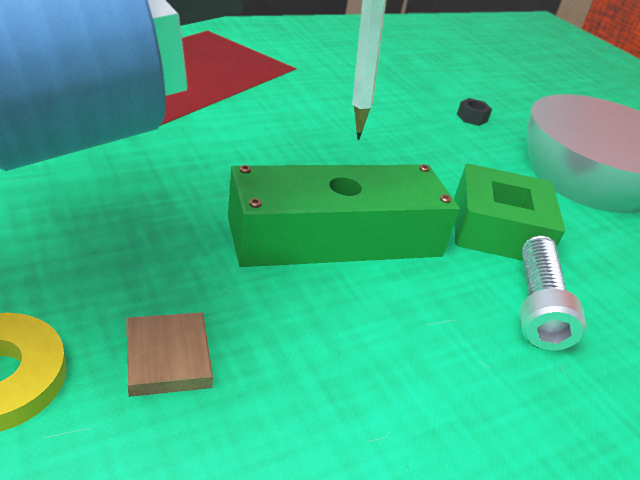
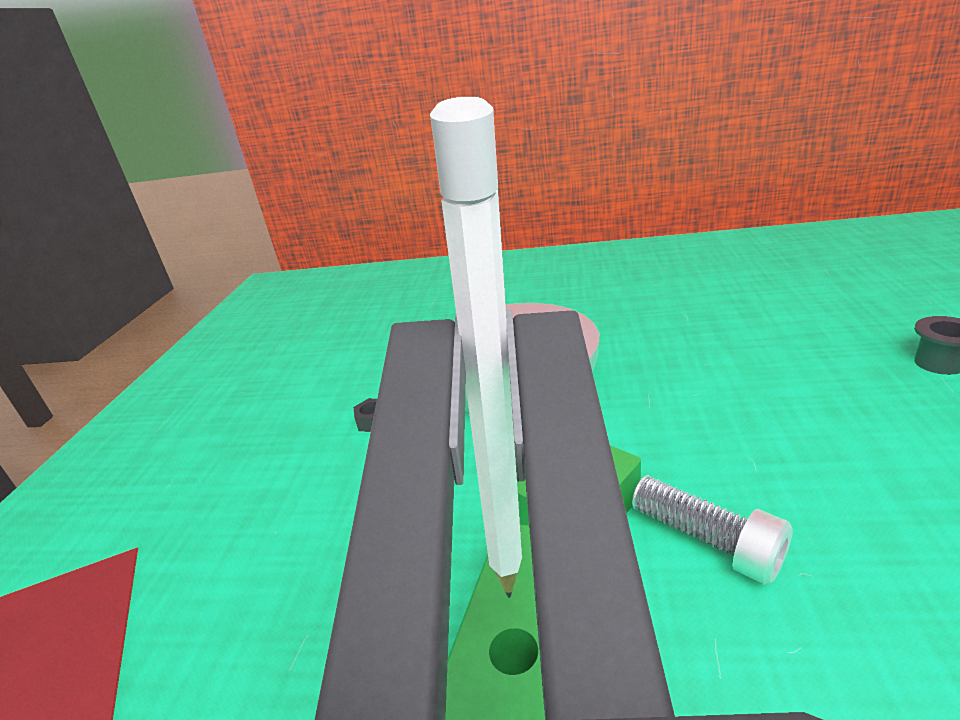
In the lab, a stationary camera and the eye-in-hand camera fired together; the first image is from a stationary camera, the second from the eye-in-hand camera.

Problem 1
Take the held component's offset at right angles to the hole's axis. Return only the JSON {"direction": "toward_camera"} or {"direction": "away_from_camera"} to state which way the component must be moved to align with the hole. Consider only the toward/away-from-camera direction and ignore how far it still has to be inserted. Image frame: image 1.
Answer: {"direction": "away_from_camera"}

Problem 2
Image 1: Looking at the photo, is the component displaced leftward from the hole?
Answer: No

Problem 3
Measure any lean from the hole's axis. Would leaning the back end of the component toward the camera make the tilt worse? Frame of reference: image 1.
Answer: Yes

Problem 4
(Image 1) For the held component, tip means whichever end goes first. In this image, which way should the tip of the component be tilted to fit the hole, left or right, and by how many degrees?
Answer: Left, 5 degrees

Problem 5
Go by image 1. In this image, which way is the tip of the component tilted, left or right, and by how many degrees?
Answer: Right, 5 degrees
